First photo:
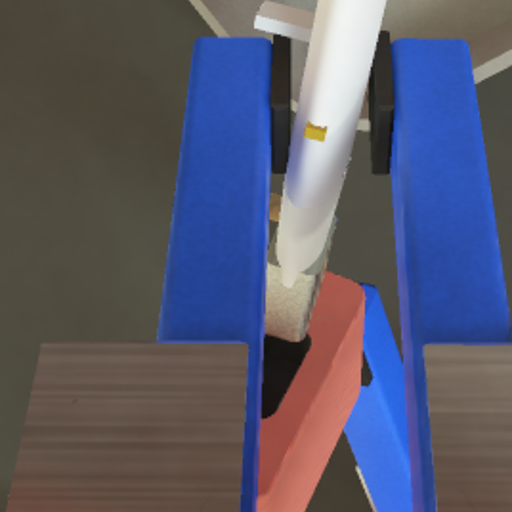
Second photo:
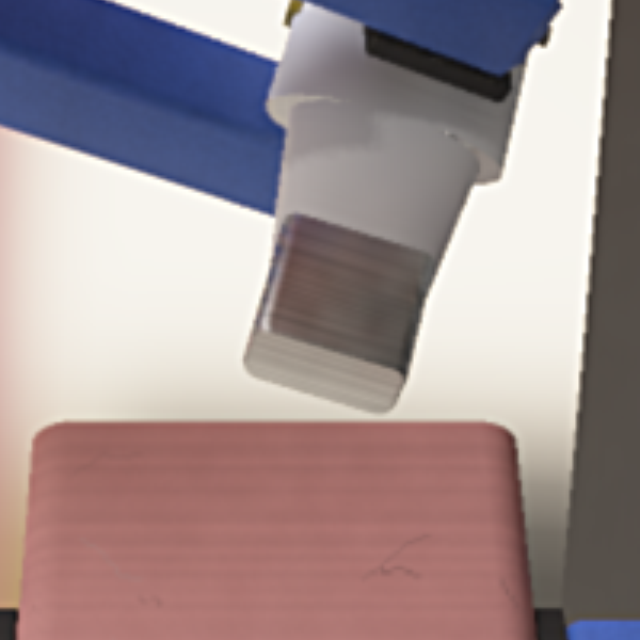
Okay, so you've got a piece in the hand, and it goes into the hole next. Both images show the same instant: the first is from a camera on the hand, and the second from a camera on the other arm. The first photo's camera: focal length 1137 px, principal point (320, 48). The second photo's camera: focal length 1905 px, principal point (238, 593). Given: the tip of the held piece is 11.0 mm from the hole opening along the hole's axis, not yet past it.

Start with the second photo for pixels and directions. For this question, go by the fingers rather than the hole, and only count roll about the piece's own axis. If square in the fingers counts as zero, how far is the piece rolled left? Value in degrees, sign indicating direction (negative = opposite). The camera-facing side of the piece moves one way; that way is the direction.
13

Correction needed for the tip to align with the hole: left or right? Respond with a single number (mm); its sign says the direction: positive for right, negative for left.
-4.7

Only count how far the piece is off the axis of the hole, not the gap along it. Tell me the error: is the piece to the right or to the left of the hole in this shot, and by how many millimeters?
To the right, 4.7 millimeters

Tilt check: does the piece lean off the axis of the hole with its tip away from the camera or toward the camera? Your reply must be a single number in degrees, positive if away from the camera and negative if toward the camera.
4

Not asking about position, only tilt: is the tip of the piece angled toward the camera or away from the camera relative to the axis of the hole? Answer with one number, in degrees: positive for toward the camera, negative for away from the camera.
-4

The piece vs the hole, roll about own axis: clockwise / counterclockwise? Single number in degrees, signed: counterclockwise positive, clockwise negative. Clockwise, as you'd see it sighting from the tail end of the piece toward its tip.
11

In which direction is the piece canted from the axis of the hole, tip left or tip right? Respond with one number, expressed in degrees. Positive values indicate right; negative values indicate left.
-14

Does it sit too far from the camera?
No.

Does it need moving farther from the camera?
Yes.
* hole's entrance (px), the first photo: (263, 365)
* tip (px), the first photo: (287, 305)
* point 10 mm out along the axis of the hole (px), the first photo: (261, 328)
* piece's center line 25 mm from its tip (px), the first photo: (315, 173)
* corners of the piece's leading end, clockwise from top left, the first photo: (275, 268), (321, 281), (301, 344), (251, 330)
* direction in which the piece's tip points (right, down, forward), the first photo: [-0.17, 0.84, 0.52]
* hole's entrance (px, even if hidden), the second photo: (272, 487)
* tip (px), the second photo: (323, 373)
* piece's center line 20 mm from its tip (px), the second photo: (368, 204)
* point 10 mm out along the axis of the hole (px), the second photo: (271, 397)
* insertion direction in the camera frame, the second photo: [0.00, 0.84, -0.55]
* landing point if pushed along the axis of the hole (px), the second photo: (326, 472)
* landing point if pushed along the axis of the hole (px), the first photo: (288, 346)
